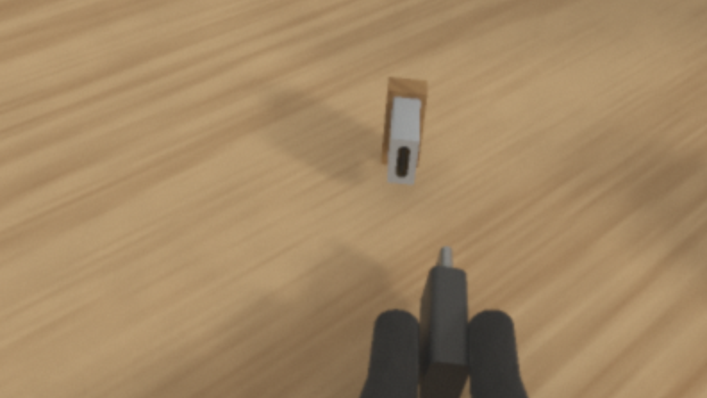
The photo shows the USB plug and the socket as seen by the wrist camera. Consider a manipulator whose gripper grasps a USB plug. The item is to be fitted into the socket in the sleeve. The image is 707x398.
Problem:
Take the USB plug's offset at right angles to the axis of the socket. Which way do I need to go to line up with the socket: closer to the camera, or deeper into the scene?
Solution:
Closer to the camera.
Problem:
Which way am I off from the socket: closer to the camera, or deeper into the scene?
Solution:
Deeper into the scene.
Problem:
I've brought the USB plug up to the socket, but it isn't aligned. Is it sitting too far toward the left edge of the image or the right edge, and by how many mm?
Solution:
The right edge, 8.5 mm
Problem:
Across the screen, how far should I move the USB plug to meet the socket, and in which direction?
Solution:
8.5 mm to the left
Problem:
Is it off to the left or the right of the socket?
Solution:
right
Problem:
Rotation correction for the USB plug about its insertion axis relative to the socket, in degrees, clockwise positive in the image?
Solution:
-5.7
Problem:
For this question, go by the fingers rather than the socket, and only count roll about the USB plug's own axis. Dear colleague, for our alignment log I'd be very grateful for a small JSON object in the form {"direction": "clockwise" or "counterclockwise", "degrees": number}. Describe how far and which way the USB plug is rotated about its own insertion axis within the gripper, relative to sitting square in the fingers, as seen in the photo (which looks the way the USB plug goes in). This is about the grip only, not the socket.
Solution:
{"direction": "clockwise", "degrees": 12.7}
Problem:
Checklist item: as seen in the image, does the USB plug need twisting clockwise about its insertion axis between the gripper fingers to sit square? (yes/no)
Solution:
No
